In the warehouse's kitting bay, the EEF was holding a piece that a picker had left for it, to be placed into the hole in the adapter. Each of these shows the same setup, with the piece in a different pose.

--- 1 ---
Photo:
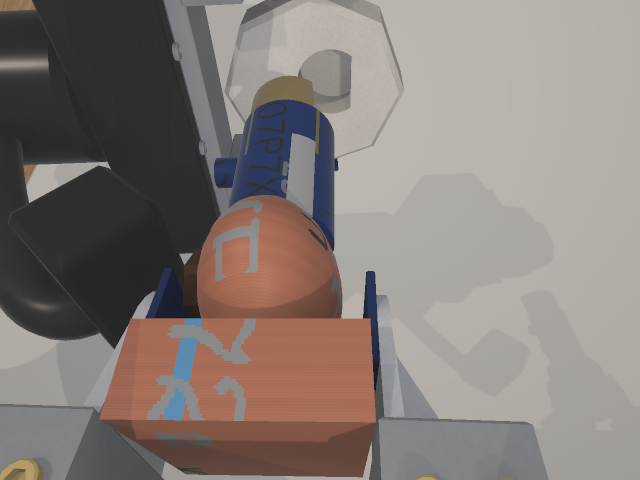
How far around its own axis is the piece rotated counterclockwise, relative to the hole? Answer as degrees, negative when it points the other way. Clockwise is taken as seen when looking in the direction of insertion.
0

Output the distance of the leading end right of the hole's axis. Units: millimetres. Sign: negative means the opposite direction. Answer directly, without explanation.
-10.3

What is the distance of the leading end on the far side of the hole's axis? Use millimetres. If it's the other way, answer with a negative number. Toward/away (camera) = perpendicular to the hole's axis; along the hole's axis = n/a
-6.6
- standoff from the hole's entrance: 30.6 mm

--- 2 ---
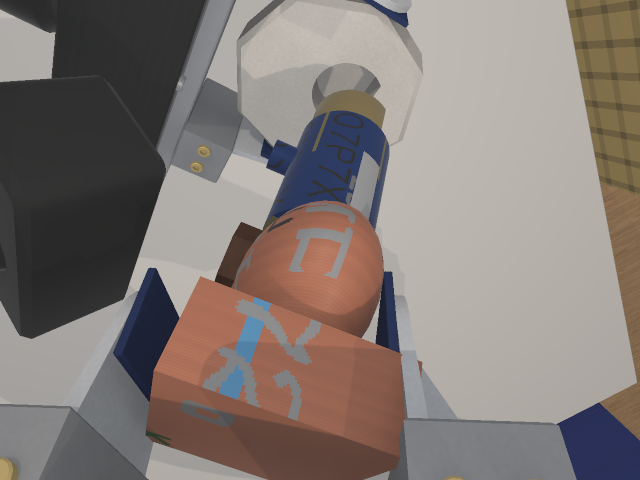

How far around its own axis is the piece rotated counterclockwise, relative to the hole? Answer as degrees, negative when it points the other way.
9

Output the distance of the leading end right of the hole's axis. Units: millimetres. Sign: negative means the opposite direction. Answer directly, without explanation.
2.7

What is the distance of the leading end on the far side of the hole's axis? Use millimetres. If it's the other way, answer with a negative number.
-4.9
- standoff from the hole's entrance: 21.3 mm

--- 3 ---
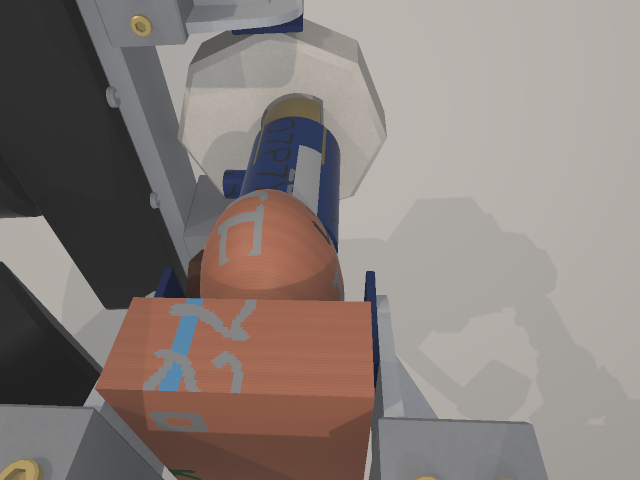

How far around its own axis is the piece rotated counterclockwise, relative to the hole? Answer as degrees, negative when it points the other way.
0

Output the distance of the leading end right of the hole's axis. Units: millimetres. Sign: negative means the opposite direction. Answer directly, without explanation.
0.0

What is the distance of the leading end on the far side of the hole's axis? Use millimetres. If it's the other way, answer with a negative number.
0.0
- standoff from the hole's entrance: 0.1 mm

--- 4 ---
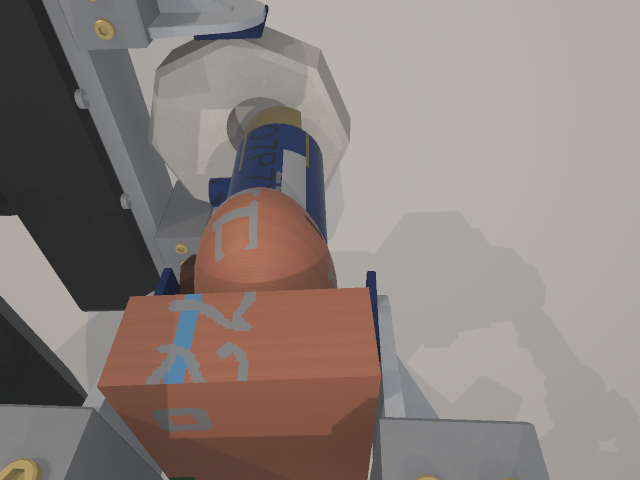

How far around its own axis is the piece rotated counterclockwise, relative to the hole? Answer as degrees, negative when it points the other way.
0

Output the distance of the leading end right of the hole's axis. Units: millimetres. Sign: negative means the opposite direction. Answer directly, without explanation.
4.9
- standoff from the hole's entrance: 2.4 mm
